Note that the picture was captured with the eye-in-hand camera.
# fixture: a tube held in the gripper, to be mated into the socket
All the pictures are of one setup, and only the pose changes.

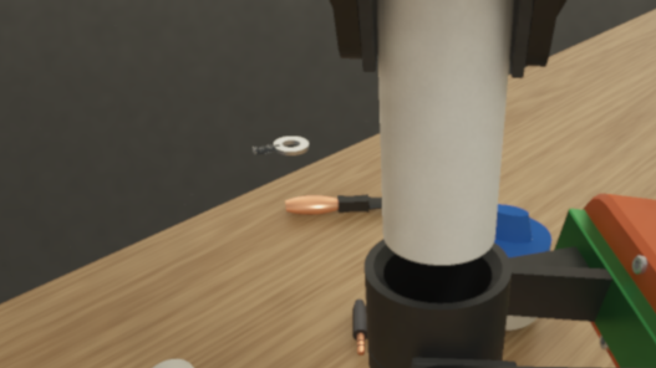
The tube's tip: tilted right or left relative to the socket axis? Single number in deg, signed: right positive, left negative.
0
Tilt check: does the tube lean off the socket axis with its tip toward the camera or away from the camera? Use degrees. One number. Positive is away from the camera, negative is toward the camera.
0
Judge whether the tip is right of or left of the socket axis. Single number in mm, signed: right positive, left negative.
0.0
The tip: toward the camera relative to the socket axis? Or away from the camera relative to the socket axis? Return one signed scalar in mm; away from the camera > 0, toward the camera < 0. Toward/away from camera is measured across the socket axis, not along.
0.0
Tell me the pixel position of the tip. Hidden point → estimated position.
(439, 233)
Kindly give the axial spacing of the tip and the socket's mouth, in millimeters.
7.9 mm

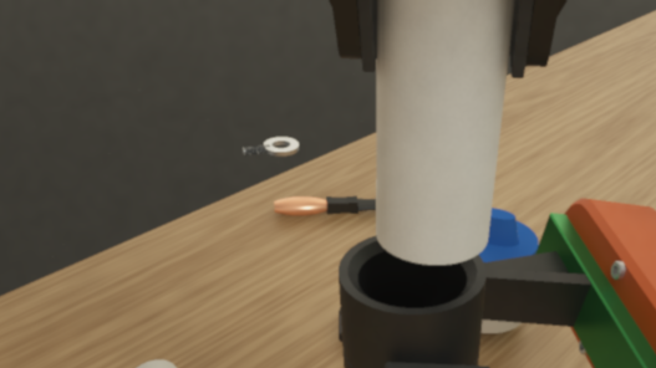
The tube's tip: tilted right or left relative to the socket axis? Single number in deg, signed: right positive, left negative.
-1
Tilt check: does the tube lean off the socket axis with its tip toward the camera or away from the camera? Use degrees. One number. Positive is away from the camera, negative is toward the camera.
0
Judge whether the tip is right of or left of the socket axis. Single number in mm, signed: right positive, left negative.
3.9
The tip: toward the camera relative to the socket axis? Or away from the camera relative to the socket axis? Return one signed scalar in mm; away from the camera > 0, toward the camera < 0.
0.4
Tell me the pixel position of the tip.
(432, 233)
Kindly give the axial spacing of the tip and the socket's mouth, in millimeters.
8.9 mm
